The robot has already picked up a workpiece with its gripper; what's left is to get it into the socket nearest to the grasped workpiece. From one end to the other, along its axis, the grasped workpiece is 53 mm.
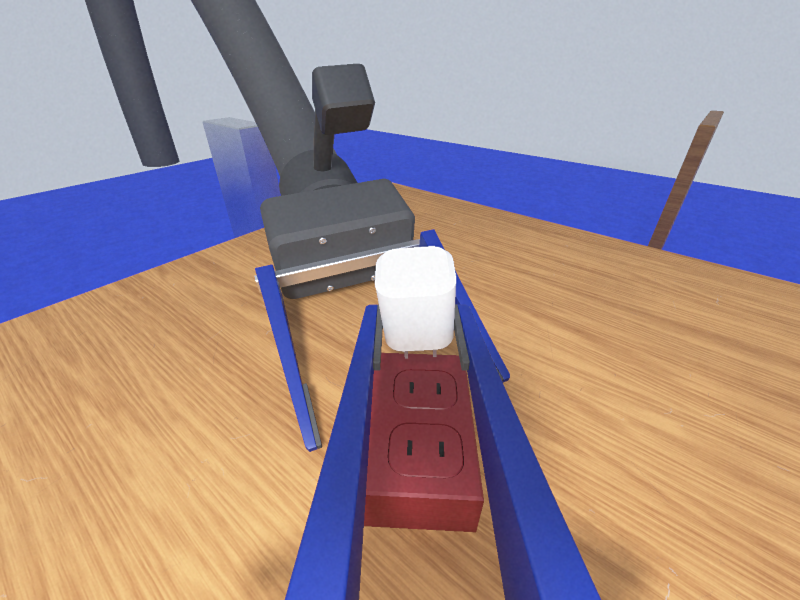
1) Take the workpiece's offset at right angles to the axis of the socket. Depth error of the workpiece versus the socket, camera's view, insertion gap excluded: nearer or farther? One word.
farther

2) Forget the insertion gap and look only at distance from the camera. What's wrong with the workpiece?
Too far from the camera.

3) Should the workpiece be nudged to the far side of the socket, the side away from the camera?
No

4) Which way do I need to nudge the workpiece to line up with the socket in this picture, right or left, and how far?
Right, 3 mm

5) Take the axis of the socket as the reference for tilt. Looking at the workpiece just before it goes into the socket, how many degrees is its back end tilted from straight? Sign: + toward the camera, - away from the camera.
+13°

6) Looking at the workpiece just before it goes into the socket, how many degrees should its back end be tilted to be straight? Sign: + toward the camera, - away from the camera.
-13°

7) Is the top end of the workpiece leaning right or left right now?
Left

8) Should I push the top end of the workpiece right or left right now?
Right
